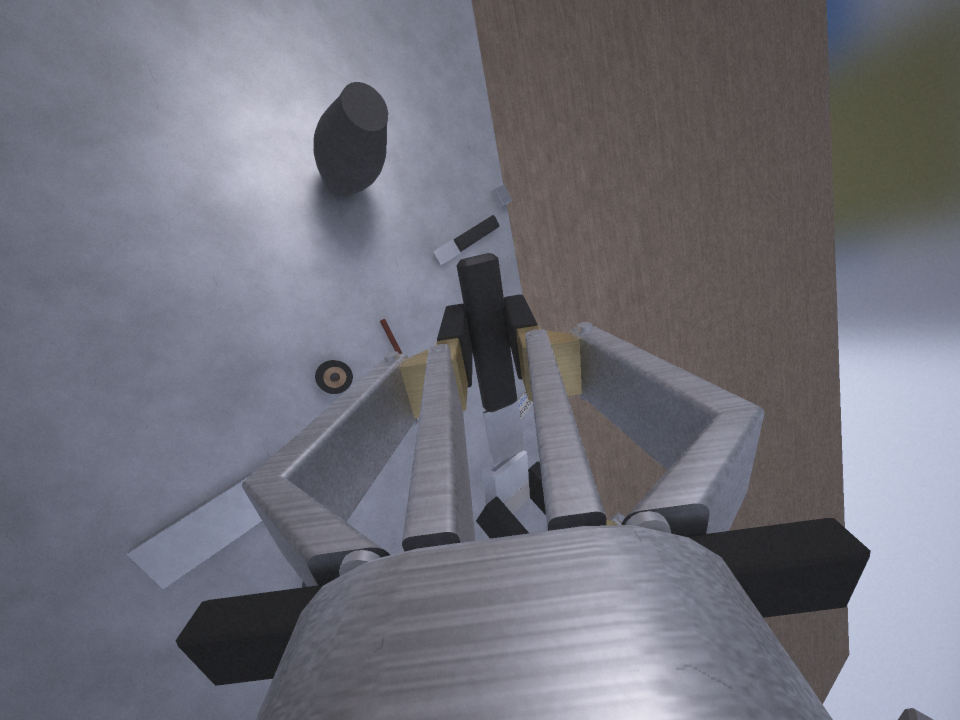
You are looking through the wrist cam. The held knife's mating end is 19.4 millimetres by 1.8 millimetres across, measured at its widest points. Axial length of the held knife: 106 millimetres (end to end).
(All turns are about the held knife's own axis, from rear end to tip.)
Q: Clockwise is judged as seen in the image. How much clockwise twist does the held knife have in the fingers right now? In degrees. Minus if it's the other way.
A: -24.9
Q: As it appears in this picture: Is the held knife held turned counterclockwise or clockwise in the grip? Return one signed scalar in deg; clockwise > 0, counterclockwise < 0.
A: -24.9
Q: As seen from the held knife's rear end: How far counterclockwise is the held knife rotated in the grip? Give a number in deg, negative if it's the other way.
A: +24.9
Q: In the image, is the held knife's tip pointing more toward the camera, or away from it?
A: Away
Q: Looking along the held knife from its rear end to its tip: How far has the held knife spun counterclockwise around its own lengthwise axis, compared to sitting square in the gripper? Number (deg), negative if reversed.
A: +24.9
